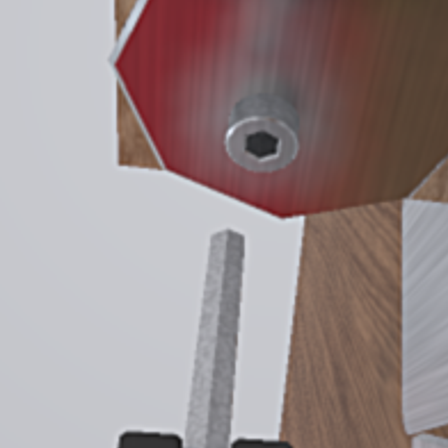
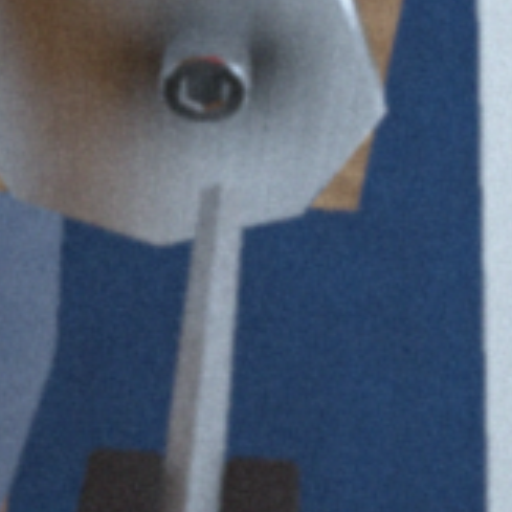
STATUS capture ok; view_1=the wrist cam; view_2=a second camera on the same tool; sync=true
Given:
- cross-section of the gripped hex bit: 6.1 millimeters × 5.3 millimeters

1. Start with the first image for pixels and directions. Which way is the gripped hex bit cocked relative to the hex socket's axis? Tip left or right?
Left

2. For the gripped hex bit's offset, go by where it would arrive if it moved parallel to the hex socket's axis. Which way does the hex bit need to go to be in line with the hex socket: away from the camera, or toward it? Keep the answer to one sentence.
It needs to go toward the camera.

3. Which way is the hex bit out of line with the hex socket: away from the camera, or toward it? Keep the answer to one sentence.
It is out of line away from the camera.
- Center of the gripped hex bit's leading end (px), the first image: (228, 240)
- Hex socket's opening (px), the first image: (261, 146)
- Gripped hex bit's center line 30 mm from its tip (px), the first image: (208, 425)
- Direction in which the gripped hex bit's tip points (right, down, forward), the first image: [0.00, -0.55, 0.83]
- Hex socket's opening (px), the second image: (204, 92)
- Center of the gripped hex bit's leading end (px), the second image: (222, 196)
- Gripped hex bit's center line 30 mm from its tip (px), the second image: (198, 424)
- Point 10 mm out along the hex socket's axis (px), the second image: (199, 139)
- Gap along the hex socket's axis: 22 mm
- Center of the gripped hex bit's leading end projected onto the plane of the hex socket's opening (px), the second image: (228, 86)
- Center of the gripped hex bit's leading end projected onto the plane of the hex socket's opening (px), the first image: (241, 150)

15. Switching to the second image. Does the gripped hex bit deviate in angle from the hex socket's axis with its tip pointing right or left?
Right
